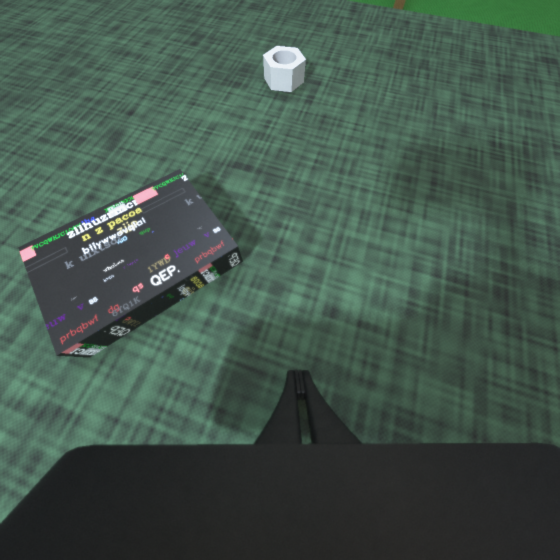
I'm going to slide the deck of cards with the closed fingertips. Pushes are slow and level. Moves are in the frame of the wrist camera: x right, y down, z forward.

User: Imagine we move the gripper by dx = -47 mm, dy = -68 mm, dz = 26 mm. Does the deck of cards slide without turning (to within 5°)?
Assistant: No
